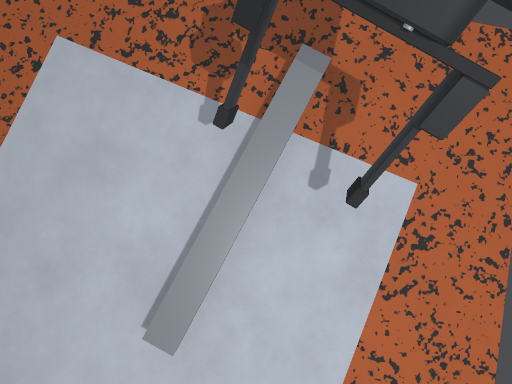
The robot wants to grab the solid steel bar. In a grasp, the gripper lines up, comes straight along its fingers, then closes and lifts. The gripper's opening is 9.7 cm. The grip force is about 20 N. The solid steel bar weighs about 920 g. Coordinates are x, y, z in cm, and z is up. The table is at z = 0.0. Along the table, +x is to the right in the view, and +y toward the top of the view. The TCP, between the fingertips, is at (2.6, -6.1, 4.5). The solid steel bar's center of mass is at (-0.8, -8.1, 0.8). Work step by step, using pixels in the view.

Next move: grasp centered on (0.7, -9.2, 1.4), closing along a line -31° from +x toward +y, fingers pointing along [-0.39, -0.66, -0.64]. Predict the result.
Open fingertips: (208, 176) and (311, 237)
Their height above the table: 1.4 cm
Way in: clear.
The fingers overlap it by 1.2 cm from their tips.
Width at the pads: 2.7 cm
Once gripped, the pads press on it head-on.
Weight: about 920 g
Center of mass: (241, 193)
The pads can hold that.
Answer: It's held firmly, and lifts cleanly.
